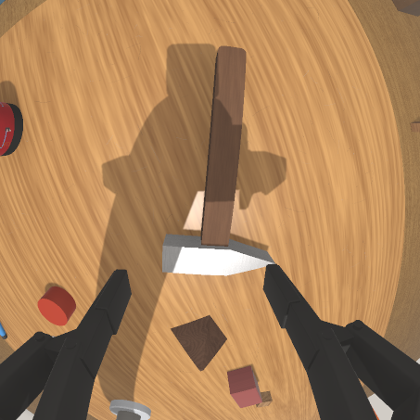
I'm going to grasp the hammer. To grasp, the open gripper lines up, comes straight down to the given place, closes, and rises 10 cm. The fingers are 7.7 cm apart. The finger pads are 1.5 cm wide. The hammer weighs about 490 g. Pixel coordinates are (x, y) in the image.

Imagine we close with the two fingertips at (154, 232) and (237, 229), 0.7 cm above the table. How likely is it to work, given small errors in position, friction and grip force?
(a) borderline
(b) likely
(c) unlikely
a
